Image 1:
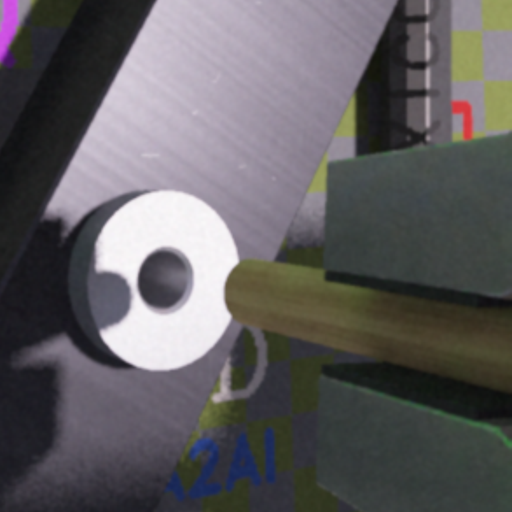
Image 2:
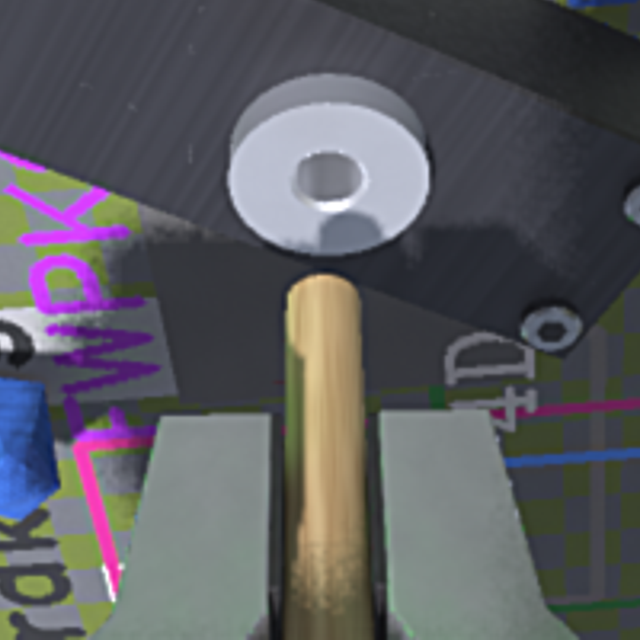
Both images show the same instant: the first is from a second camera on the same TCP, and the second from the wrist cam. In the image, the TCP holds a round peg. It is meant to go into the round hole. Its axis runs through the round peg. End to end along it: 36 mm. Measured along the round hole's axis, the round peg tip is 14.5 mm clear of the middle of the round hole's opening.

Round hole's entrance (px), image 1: x=165, y=280
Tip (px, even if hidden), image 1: x=244, y=290
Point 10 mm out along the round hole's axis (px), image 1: x=220, y=292
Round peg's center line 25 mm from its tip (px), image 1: x=456, y=334
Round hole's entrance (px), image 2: x=329, y=181
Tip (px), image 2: x=323, y=295
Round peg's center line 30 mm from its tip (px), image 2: x=328, y=609
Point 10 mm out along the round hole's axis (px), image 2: x=331, y=255
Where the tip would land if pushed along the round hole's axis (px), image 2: x=321, y=184
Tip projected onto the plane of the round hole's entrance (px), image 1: x=162, y=273
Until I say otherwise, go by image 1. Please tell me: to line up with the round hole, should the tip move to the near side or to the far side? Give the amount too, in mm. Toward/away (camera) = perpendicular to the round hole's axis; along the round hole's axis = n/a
Far side, 0.5 mm
